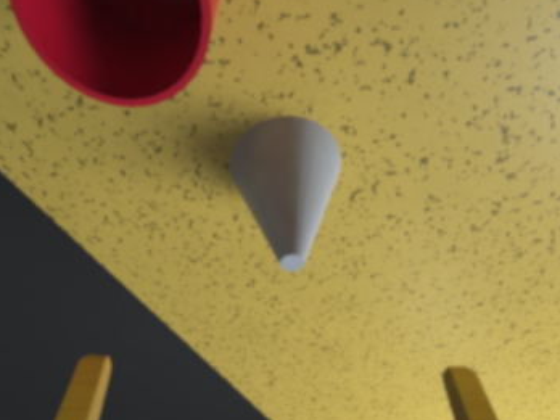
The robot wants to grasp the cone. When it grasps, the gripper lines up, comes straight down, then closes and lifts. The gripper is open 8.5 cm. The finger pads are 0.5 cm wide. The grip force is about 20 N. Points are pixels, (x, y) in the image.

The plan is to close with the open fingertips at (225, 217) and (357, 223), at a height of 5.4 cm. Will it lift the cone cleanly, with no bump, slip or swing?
Yes
